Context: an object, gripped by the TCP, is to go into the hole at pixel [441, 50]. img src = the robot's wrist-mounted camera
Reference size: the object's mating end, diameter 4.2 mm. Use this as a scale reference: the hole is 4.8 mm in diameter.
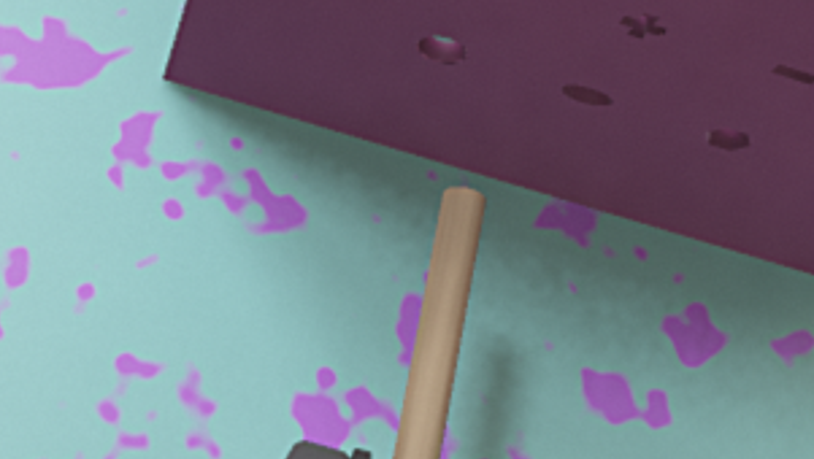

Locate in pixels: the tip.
[464, 197]

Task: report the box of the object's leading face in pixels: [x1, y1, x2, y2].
[443, 187, 486, 207]

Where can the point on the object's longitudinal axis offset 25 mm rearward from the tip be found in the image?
[418, 445]

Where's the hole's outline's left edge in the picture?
[418, 45]

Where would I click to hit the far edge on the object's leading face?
[462, 206]

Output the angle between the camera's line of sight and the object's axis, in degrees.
65 deg

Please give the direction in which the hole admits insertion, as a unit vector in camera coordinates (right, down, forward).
[0.20, -0.86, 0.47]

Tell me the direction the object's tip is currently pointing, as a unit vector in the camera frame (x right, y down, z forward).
[0.18, -0.87, 0.46]

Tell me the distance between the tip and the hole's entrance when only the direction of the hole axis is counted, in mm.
15 mm

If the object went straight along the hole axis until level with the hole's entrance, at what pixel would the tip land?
[490, 69]

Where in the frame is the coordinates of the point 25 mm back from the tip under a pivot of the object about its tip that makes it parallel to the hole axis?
[415, 444]

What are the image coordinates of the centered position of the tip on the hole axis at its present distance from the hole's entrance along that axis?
[413, 179]

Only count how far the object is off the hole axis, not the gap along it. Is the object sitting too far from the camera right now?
Yes

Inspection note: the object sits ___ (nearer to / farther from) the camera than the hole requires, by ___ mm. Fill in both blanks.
Farther from, 2 mm

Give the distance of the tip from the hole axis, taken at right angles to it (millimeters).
5 mm
